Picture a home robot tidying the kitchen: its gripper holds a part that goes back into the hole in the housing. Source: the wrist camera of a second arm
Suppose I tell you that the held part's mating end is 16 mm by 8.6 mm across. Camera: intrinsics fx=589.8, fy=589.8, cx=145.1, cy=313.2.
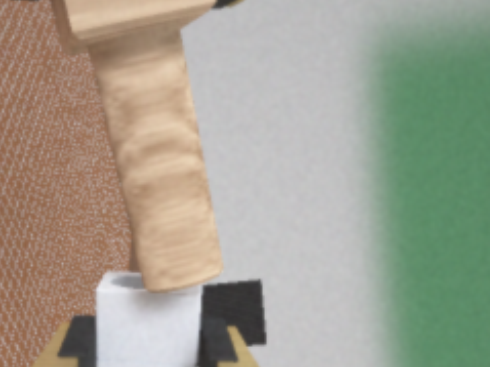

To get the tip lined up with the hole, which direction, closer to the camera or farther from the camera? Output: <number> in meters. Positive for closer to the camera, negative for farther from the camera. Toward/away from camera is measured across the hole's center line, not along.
-0.013

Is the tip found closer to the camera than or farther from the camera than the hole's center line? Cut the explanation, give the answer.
closer

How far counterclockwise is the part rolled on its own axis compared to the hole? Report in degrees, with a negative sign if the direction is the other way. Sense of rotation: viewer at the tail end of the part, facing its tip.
18

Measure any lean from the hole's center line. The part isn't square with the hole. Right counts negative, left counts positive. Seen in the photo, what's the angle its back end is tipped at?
14°

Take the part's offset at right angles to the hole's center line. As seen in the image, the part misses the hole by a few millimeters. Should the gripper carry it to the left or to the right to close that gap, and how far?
To the left, 7 mm

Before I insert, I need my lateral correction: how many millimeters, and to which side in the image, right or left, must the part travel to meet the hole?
7 mm, left

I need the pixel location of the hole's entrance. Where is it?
(150, 282)

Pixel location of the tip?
(185, 283)

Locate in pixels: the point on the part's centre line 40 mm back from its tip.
(139, 63)

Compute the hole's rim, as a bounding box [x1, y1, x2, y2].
[109, 274, 192, 289]

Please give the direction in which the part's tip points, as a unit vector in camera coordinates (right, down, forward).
[0.22, 0.92, 0.33]

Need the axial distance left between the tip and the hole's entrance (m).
0.004 m

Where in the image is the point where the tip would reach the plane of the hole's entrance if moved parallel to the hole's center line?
(184, 302)

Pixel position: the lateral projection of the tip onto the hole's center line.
(151, 264)
